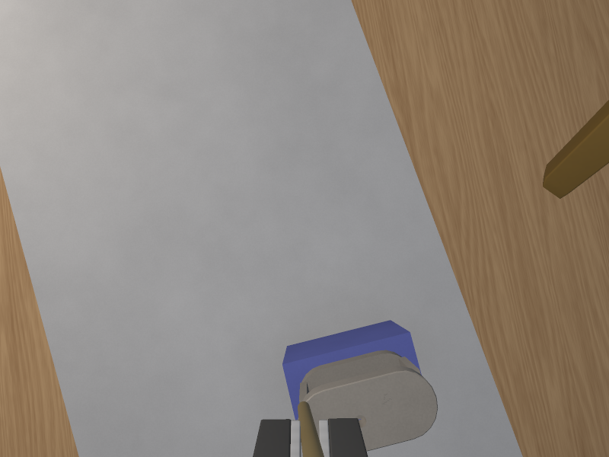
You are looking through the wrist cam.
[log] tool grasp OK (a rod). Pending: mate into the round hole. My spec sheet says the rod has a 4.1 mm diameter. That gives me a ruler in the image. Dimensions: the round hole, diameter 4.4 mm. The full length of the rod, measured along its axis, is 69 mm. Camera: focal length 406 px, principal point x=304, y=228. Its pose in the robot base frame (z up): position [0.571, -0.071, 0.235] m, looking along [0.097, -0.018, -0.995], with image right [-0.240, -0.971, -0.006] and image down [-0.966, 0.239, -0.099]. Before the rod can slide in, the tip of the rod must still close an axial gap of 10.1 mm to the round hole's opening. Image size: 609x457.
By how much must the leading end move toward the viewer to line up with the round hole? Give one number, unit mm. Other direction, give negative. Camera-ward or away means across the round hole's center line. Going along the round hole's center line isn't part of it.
-11
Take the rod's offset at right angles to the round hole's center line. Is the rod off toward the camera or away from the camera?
toward the camera
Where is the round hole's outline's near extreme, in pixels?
x=359, y=415
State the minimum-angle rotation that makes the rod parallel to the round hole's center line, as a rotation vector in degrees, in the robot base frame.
[-5, -9, 0]
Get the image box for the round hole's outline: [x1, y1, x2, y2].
[354, 415, 366, 427]
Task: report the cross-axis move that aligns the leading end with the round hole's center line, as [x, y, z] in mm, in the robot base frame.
[-12.7, -17.9, 0.0]
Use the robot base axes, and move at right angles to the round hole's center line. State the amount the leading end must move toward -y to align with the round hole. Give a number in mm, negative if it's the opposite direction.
+18
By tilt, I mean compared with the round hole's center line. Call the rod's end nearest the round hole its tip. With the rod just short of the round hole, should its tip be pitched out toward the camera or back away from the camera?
Out toward the camera
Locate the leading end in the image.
x=303, y=407
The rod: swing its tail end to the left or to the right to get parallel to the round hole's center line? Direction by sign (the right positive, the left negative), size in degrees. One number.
-4
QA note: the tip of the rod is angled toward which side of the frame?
Left
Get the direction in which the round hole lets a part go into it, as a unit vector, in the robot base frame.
[0.00, 0.00, -1.00]
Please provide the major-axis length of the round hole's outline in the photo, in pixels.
13
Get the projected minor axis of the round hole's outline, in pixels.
12
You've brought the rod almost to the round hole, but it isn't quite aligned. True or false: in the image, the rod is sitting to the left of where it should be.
True
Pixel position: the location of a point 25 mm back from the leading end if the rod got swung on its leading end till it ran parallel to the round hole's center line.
x=302, y=438
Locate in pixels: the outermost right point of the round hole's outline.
x=366, y=420
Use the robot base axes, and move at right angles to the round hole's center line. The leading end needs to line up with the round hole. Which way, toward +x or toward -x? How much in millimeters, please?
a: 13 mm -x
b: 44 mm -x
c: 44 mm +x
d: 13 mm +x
a
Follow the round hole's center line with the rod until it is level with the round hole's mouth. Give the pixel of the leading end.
x=303, y=398
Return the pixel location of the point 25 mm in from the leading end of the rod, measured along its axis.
x=306, y=422
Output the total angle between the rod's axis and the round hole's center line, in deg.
10
